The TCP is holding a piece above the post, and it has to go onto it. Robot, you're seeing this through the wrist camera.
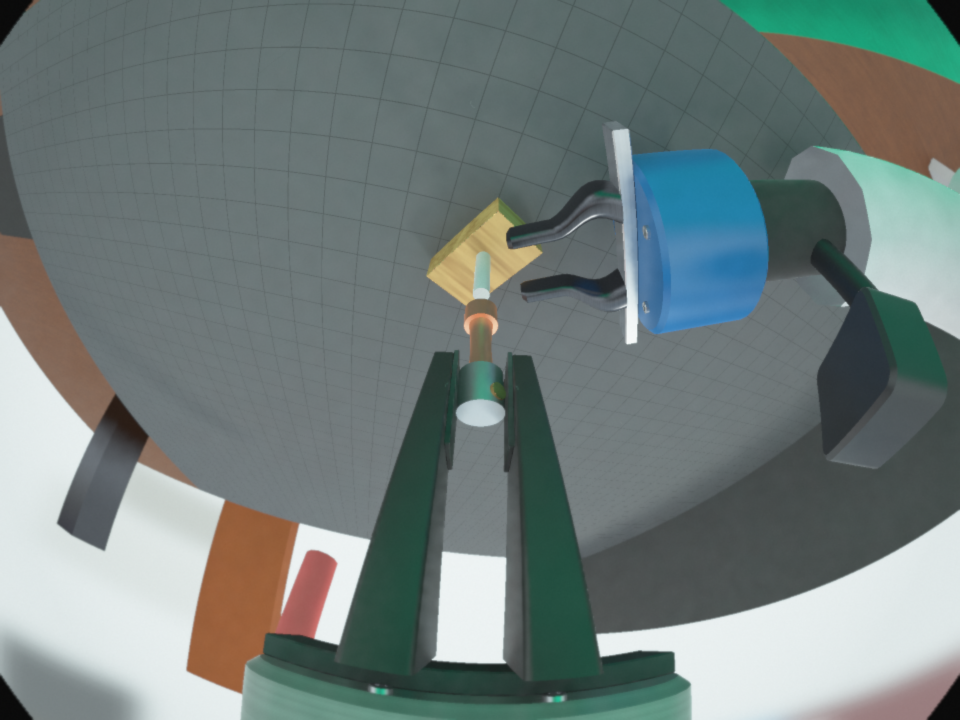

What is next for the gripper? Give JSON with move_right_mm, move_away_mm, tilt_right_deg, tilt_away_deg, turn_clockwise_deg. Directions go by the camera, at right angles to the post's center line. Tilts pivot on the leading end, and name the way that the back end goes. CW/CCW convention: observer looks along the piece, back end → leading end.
{"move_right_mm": -0.3, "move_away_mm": 1.2, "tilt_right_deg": -2, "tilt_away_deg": -1, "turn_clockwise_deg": 0}
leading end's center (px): (481, 310)
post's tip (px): (481, 294)
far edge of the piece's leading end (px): (480, 322)
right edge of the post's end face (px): (489, 295)
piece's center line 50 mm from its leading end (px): (480, 412)
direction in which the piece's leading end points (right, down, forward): [0.00, -0.75, 0.67]
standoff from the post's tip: 12.4 mm
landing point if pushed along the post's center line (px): (482, 292)
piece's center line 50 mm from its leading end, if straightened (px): (475, 411)
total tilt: 2°
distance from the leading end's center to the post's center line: 1.3 mm
